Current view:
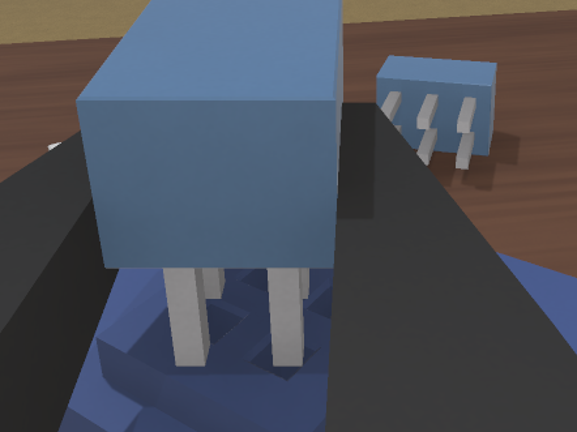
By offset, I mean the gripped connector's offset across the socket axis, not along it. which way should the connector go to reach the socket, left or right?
right
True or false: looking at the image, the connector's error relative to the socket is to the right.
False
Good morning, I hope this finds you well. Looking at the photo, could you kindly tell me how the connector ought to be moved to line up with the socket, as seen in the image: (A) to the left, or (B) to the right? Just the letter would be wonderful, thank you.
B
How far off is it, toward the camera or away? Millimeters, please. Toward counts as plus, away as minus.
+1.3 mm
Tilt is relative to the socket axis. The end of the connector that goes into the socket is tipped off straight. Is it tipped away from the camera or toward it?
away
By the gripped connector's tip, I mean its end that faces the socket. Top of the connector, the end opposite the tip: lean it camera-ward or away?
Away
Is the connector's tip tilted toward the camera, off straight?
No.
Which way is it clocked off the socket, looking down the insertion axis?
Counterclockwise
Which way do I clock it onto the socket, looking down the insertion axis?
Clockwise
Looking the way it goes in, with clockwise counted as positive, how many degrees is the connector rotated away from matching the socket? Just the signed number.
-33
